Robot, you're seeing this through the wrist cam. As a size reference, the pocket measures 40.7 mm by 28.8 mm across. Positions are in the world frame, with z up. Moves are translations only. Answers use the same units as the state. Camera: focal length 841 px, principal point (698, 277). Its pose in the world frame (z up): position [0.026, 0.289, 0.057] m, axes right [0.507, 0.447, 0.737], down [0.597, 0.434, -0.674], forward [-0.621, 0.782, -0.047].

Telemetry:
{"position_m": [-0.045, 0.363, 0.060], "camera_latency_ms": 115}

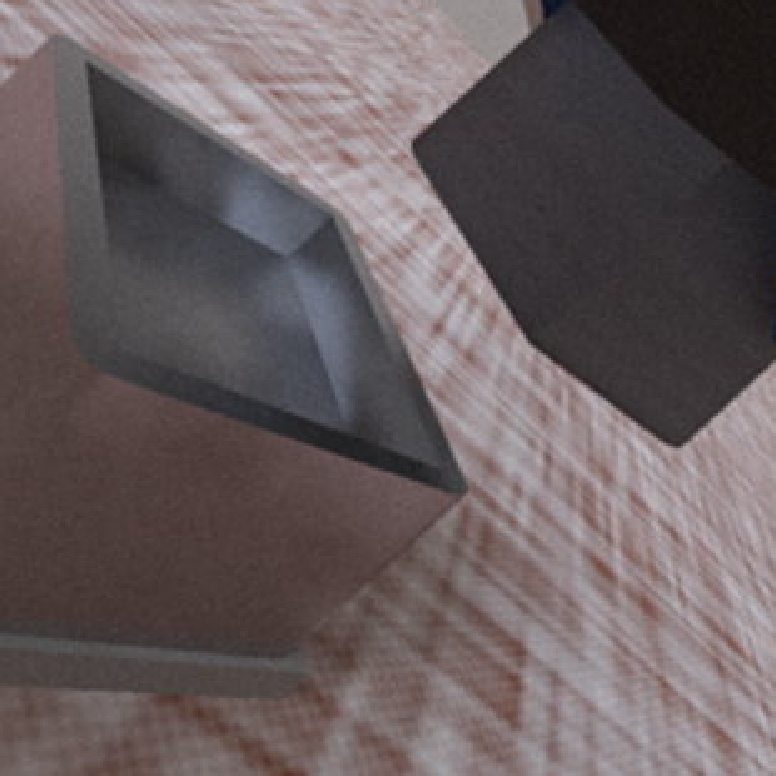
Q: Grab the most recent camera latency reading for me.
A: 115 ms

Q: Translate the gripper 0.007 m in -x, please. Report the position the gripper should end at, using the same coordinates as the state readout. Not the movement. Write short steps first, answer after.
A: Now at [-0.045, 0.363, 0.060]
Move by [-0.007, 0.000, 0.000]
x: -0.045 - 0.007 = -0.052
y: 0.363 + 0.000 = 0.363
z: 0.060 + 0.000 = 0.060
So: [-0.052, 0.363, 0.060]
